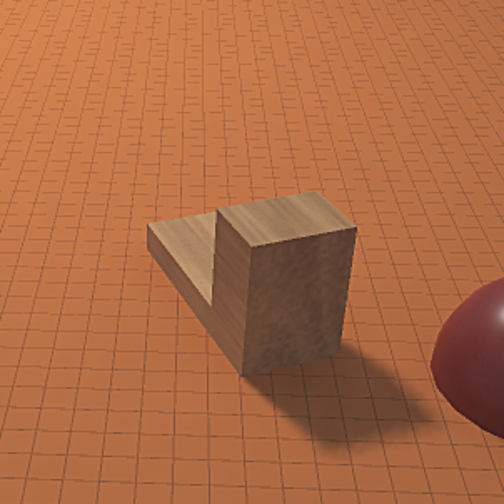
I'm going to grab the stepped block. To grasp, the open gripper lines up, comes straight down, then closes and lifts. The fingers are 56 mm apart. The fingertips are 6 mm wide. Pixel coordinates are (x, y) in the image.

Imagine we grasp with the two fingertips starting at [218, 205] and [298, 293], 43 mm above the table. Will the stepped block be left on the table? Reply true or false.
false
